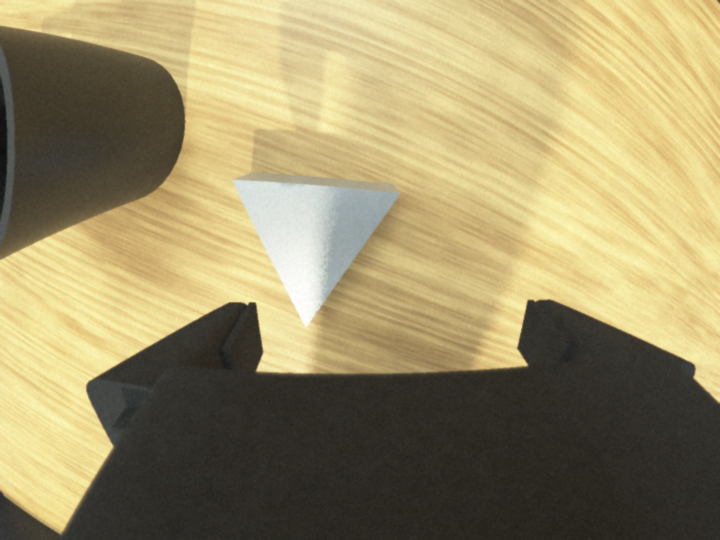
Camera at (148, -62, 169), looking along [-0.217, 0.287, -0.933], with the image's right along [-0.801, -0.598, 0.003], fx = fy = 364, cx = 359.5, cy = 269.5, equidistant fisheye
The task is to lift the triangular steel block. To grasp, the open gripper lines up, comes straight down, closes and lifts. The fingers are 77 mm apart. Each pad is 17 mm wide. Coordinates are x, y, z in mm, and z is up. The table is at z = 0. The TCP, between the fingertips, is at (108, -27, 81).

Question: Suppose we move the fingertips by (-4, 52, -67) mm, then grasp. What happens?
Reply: The fingers miss it, and close on air.

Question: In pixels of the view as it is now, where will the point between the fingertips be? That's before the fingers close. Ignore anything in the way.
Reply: (324, 337)

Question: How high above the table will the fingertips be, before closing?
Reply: 14 mm
